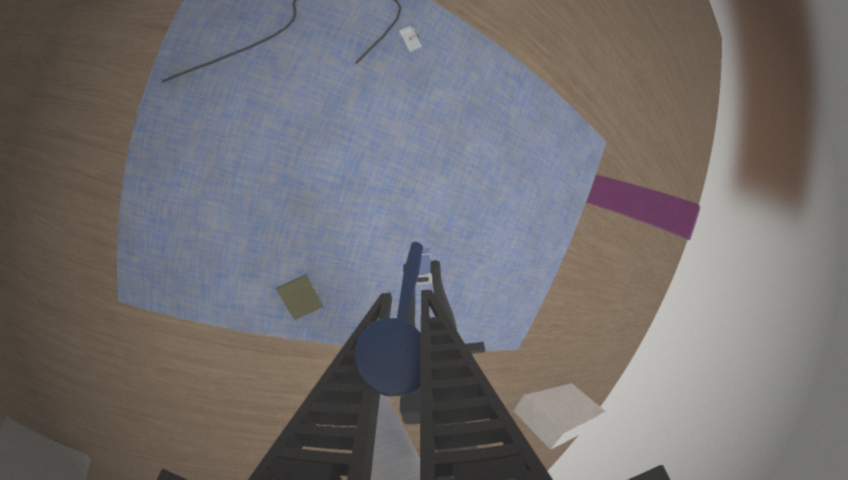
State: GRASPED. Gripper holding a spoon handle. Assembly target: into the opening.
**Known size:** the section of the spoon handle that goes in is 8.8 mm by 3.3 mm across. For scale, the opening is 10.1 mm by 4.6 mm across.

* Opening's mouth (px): (422, 279)
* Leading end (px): (417, 243)
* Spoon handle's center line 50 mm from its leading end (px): (410, 274)
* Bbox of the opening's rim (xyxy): [415, 276, 428, 282]
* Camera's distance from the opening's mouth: 23.5 cm
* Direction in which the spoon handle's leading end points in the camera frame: [0.05, -0.33, 0.94]
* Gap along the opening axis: 8 mm
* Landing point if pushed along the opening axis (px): (417, 239)
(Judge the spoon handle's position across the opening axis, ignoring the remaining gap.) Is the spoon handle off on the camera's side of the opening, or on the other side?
the camera's side
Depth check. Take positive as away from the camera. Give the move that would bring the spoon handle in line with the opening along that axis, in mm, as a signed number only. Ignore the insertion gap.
+33
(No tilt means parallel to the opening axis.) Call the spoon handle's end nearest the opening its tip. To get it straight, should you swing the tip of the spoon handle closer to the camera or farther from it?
closer
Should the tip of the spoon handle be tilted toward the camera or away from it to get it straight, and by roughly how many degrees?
Toward the camera, 2.5°
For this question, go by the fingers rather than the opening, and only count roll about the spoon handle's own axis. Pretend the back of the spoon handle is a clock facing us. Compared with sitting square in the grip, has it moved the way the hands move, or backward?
It has moved the way the hands move, 24.3°.
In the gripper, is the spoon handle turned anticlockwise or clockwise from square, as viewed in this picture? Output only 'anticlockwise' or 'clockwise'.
clockwise
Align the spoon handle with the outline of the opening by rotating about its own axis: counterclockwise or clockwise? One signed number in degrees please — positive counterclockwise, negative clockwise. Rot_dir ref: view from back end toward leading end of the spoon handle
24.2
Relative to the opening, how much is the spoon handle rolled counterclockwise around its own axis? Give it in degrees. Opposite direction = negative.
-24.2
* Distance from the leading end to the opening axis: 33 mm
